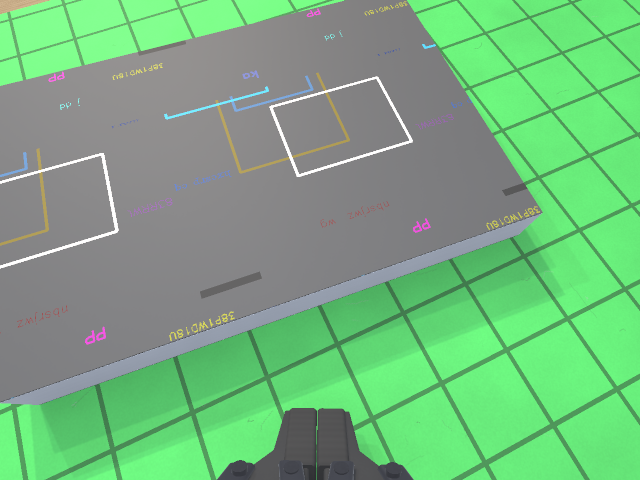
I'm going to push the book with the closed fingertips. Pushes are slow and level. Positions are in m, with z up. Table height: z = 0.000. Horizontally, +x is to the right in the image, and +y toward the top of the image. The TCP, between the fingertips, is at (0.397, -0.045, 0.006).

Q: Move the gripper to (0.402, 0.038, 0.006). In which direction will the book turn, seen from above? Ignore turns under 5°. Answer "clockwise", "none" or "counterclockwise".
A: counterclockwise

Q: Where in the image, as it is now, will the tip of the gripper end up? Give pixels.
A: (327, 223)

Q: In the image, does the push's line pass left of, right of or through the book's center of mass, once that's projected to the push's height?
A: Right of it

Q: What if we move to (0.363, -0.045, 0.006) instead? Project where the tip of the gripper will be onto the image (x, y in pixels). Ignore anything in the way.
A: (221, 430)
